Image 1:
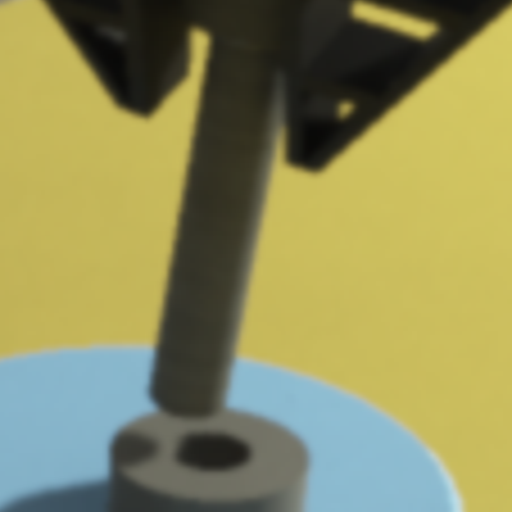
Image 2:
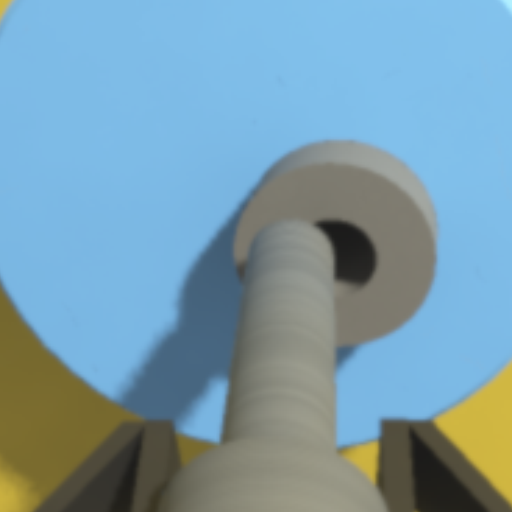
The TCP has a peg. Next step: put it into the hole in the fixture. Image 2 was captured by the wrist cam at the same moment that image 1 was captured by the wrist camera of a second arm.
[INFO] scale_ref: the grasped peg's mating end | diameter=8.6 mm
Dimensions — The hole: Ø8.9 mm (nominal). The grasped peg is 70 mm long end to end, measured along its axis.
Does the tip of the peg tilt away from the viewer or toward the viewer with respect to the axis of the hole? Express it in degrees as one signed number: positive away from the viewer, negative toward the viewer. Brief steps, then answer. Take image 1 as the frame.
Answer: Tip at (186, 401)
30 mm back along its center line: (234, 140)
If it were straight, that would be at (202, 131)
The difference has a component of 4.1 px toward the viewer
At about 3.16 px/mm, that's 4.1 / 3.16 = 1.3 mm
Its back end leans asin(1.3 / 30) = 2° that way, so its tip points away from the viewer
Answer: 2

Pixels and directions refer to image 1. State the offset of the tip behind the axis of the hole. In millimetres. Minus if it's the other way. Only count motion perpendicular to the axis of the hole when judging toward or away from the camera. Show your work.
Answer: Image 1: tip at (186, 401), hole at (210, 451)
Image 2: tip at (290, 256), hole at (334, 258)
Let g be the gap along the axis, d the offset away from image 1's camera, and s the offset to the right in image 1
s ≈ -2.8 mm
In image 1 it looks 5.1 mm out along the axis: 0.88 g + 0.47 d = 5.1
In image 2 it looks 0.9 mm out along the axis: 0.43 g - 0.72 d - 0.55 s = 0.9
Solving: g = 4.0 mm, d = 3.3 mm
Answer: 3.3

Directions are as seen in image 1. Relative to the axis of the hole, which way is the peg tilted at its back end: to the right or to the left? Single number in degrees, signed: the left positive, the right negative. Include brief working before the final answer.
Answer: Tip at (186, 401)
30 mm back along its center line: (234, 140)
If it were straight, that would be at (202, 131)
The difference has a component of 32.7 px to the right
At about 10.16 px/mm, that's 32.7 / 10.16 = 3.2 mm
Its back end leans asin(3.2 / 30) = 6° that way, so its tip points to the left
Answer: -6

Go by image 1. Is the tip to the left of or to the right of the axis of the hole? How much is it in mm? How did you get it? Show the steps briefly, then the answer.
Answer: Tip at (186, 401), hole at (210, 451)
Gap along the axis ≈ 4.0 mm
Pushed straight in, it lands at (184, 434)
Its miss has a component of 26.8 px to the left
Scale that way ≈ 9.44 px/mm
Offset = 26.8 / 9.44 = 2.8 mm
Answer: 2.8 mm left
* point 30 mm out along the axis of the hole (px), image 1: (228, 182)
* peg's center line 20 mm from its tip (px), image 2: (283, 356)
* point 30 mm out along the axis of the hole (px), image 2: (293, 418)
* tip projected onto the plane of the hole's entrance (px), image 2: (296, 240)

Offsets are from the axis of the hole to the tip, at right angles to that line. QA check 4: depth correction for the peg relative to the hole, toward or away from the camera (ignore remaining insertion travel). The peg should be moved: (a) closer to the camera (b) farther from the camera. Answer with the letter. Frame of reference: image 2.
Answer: b

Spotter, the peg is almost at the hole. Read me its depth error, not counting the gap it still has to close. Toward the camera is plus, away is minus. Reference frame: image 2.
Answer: +0.7 mm
